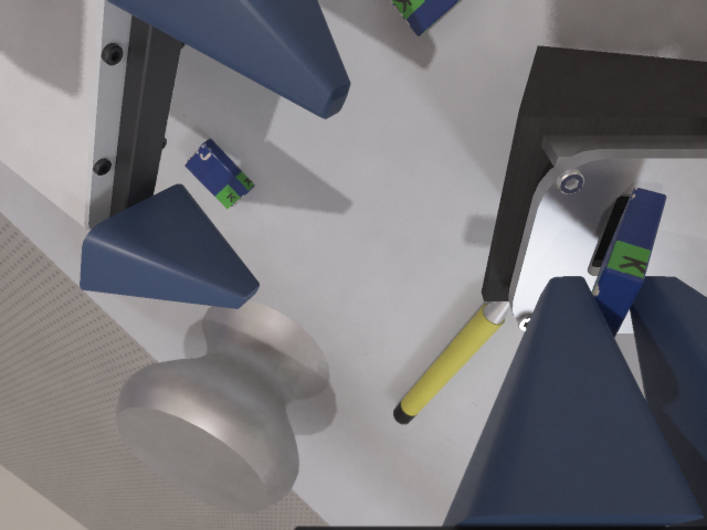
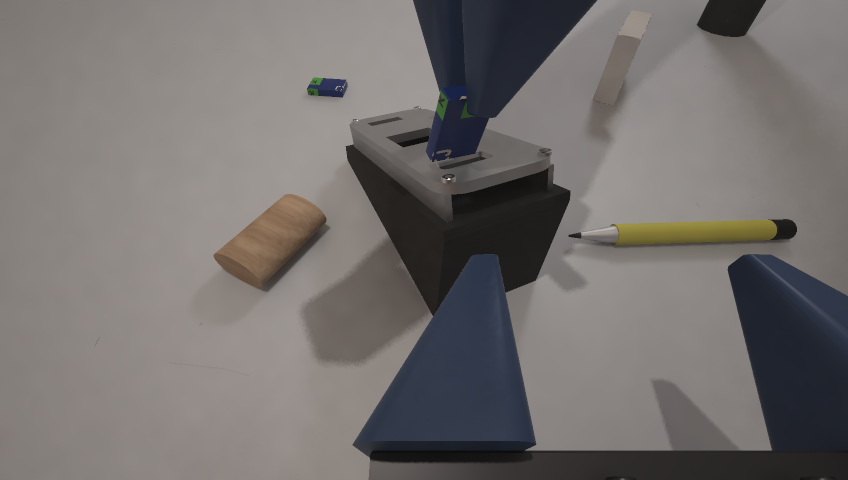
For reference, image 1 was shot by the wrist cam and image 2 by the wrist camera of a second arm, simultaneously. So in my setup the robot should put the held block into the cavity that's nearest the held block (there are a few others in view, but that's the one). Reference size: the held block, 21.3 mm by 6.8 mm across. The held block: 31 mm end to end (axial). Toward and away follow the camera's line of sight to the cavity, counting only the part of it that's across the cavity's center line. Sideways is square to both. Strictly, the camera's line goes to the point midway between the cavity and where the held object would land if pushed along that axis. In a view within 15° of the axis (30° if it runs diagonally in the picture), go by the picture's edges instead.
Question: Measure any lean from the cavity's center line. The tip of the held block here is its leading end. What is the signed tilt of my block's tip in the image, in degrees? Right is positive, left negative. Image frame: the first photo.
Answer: 25.2°
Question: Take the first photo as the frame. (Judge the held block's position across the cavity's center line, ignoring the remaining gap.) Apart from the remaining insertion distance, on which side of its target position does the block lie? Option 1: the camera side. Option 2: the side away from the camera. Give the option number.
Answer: 1
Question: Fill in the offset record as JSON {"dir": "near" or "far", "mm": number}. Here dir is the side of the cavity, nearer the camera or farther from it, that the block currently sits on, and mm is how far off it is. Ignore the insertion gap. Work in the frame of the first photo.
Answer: {"dir": "near", "mm": 5.8}
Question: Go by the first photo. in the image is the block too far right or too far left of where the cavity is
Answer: too far right
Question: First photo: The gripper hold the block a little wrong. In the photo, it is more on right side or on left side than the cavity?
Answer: Right side
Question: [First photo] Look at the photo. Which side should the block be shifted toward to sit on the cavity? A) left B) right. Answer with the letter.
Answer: A
